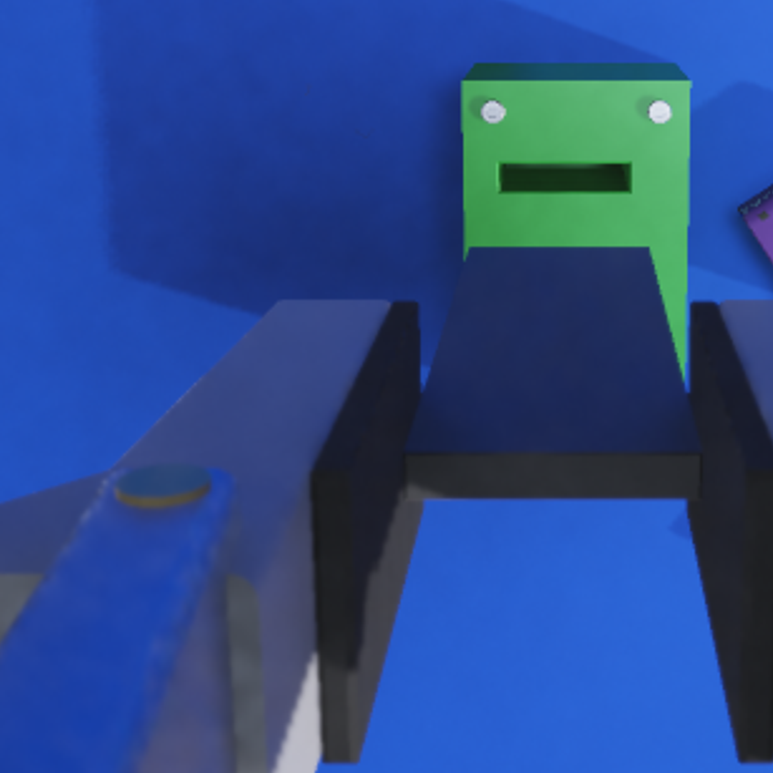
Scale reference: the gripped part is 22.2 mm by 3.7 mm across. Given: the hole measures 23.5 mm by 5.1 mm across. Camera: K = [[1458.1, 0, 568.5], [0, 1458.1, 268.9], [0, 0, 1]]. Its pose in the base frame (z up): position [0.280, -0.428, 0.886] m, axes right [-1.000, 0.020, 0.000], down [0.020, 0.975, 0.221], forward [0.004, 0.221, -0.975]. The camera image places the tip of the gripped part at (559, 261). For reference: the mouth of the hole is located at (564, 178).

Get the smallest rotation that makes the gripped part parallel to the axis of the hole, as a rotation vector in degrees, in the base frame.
[0, 0, 0]
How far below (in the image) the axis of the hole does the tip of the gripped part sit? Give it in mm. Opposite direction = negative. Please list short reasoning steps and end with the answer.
Tip at (559, 261), hole at (564, 178)
Gap along the axis ≈ 85.1 mm
Pushed straight in, it lands at (562, 159)
Its miss has a component of 18.5 px toward the top of the picture
Scale that way ≈ 5.49 px/mm
Offset = 18.5 / 5.49 = 3.4 mm
Answer: -3.4
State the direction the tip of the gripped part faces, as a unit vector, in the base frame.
[0.00, 0.00, -1.00]
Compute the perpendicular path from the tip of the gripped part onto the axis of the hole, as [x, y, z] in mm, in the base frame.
[-0.2, 3.4, 0.0]
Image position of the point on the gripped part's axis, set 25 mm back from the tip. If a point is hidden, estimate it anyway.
(557, 312)
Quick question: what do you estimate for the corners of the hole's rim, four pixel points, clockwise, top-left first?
(498, 164), (629, 164), (629, 192), (499, 192)
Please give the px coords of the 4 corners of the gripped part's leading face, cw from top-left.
(469, 246), (649, 246), (649, 276), (469, 276)
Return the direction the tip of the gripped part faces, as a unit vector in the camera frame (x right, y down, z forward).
[0.00, -0.22, 0.97]
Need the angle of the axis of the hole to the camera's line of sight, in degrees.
9 deg
